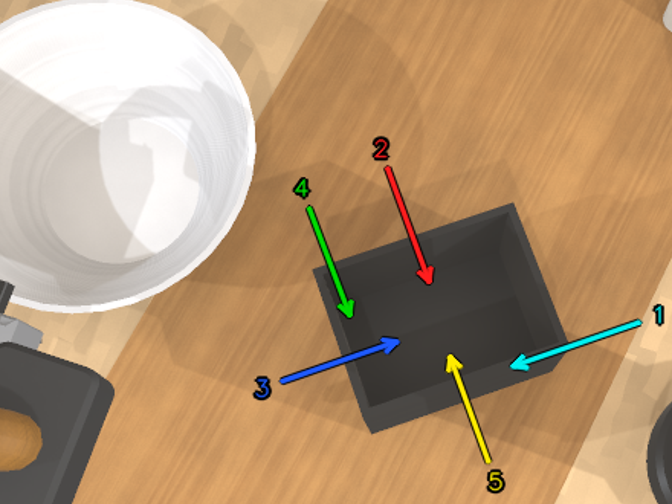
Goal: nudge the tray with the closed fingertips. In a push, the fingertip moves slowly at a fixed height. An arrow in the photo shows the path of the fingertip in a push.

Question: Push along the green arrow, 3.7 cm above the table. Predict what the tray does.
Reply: It slides, and turns counterclockwise by about 20° (seen from above).
